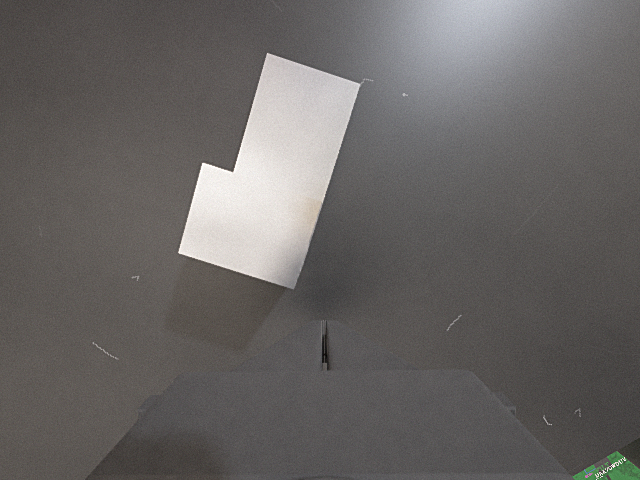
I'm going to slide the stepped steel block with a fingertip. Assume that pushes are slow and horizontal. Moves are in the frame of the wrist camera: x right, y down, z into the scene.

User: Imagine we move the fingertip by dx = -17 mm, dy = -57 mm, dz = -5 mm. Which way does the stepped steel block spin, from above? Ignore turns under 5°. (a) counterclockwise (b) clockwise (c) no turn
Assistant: c
